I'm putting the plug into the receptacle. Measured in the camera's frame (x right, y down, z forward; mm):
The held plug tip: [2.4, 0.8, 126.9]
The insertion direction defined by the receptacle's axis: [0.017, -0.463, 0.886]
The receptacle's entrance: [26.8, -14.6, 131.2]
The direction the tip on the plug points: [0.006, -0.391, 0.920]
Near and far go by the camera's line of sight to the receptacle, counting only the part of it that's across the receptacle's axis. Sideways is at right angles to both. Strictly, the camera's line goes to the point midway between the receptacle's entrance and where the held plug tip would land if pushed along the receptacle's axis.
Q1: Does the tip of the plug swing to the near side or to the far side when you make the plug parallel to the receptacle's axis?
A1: Near side
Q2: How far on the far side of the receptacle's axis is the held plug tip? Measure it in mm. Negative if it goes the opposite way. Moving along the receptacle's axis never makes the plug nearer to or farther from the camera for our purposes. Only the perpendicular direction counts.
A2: 6
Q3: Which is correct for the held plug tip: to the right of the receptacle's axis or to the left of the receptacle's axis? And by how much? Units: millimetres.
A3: Left, 26 mm
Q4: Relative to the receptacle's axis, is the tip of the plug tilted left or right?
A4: Left
